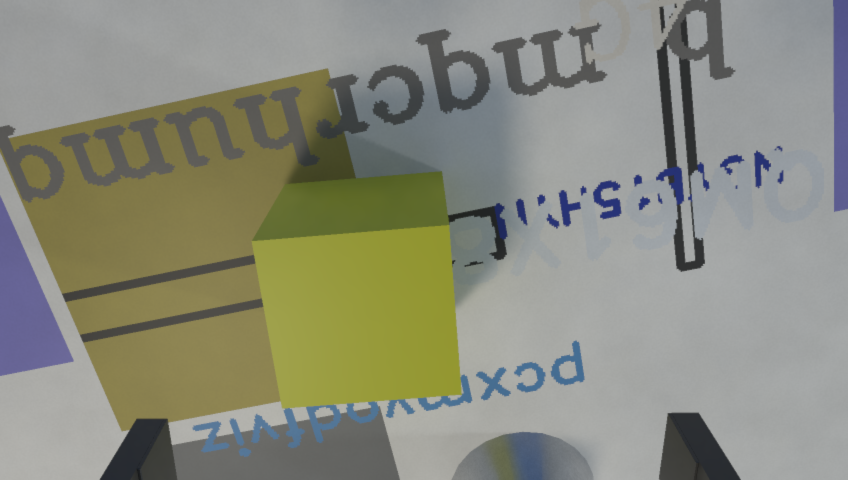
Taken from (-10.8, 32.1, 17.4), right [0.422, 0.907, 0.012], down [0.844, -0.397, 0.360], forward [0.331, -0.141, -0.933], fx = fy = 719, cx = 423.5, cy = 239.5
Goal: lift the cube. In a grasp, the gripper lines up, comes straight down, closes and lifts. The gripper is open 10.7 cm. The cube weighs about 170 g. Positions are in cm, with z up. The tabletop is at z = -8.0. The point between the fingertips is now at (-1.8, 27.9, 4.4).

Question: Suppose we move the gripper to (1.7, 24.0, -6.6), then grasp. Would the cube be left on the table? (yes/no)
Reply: yes
